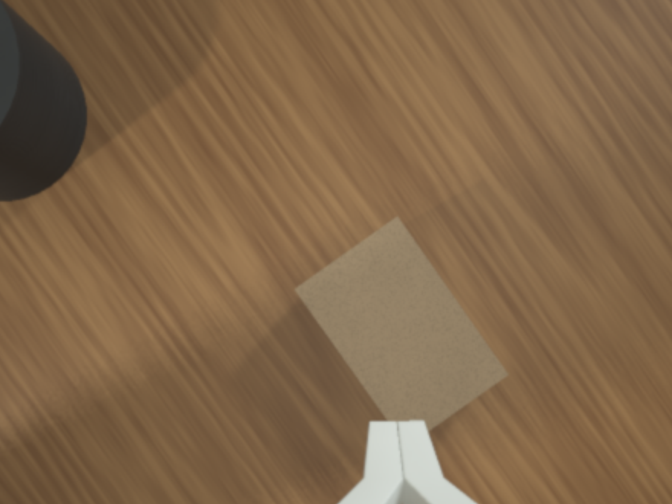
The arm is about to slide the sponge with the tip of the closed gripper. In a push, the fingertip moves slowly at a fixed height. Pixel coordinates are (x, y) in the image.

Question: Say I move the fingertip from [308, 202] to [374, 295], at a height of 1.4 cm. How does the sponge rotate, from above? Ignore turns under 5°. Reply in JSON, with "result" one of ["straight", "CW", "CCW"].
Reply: {"result": "straight"}
